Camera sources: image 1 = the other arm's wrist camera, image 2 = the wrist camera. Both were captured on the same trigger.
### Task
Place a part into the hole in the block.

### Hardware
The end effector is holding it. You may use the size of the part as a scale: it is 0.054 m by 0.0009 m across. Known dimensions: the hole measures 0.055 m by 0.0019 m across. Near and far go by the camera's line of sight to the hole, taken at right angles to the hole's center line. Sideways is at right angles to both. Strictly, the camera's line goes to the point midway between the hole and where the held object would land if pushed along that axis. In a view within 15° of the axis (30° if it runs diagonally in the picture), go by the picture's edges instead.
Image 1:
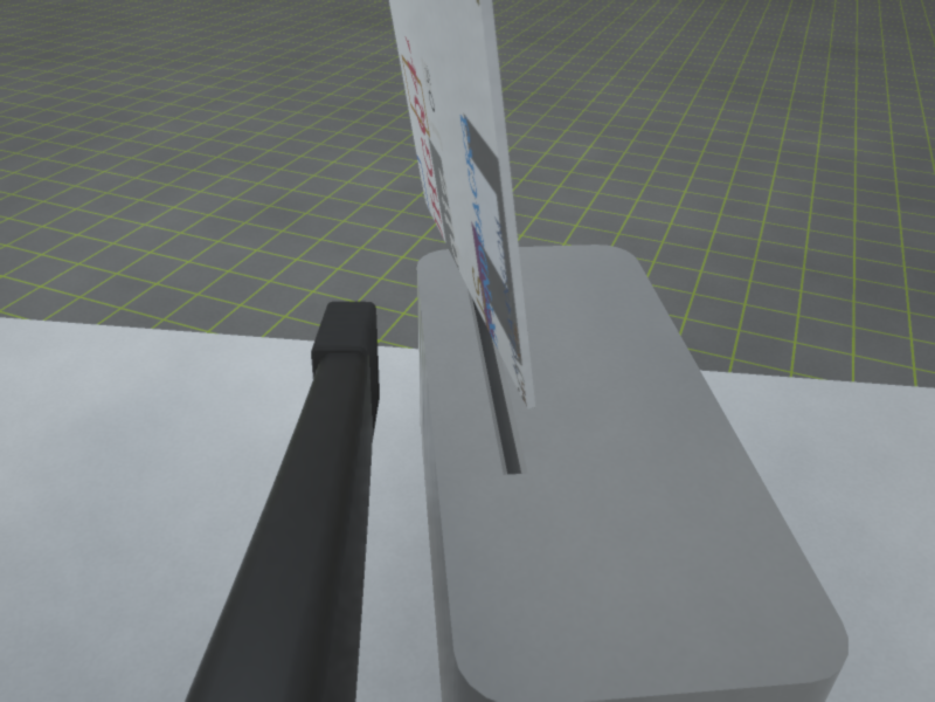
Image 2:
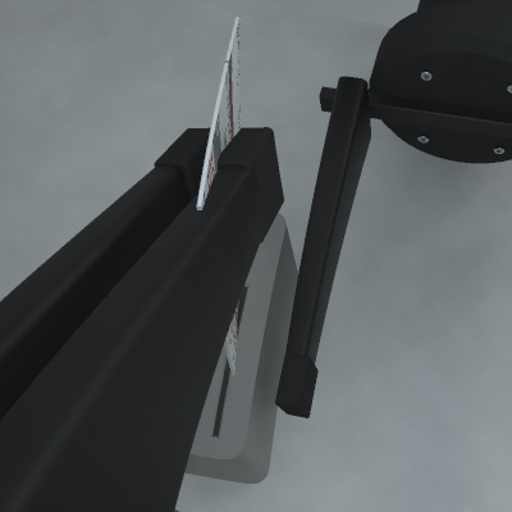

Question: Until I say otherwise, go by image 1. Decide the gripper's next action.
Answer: Tilt the part's top 8.6 degrees to the right, pivoting on its tip. Twist it 8.2 degrees clockwise, as seen from its top. Shift the part 3.3 mm to the right and 13.8 mm further from the camera. Then slide it straight in.
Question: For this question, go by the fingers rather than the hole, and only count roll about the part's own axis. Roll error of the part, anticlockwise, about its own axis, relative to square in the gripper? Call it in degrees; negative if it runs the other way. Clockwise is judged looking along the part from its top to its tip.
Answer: 8.3
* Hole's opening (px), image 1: (489,350)
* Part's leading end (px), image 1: (469,284)
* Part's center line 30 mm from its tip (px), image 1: (433,51)
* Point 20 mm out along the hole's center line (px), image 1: (494,238)
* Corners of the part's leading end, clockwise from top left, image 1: (427,206), (432,205), (531,400), (523,402)
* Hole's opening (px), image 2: (229,357)
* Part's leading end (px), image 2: (237,295)
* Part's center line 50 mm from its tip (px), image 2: (226,201)
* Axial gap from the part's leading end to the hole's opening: 20.3 mm
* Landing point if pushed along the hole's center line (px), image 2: (250,323)
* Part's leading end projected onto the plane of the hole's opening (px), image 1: (466,404)
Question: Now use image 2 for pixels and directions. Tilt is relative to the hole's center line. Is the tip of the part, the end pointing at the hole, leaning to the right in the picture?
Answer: No
